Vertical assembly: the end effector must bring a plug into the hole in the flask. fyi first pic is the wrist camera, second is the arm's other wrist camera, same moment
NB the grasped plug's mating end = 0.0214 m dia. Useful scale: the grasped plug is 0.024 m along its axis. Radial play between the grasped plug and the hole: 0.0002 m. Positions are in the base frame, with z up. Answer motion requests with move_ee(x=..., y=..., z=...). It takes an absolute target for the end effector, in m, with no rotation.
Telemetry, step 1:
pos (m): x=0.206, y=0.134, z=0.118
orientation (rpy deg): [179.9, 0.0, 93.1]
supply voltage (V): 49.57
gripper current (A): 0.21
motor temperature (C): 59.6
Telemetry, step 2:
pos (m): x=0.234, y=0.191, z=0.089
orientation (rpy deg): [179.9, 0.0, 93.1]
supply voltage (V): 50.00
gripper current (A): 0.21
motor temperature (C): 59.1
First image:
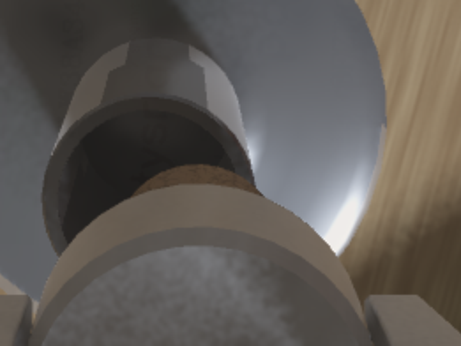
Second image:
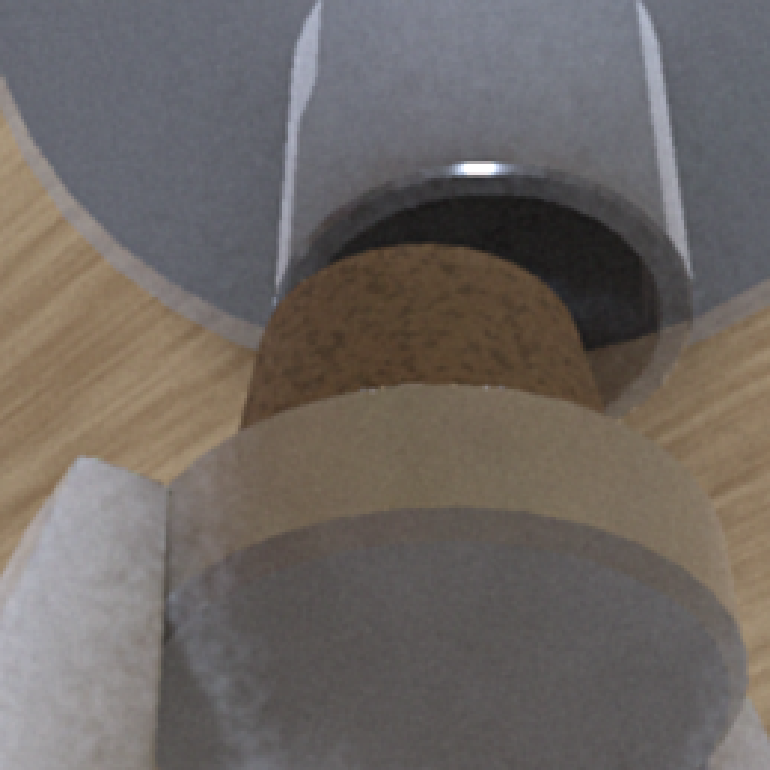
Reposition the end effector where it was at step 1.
move_ee(x=0.206, y=0.134, z=0.118)

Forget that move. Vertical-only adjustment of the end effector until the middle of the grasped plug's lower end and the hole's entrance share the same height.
move_ee(x=0.234, y=0.191, z=0.082)

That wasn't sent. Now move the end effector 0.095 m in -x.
move_ee(x=0.139, y=0.191, z=0.089)
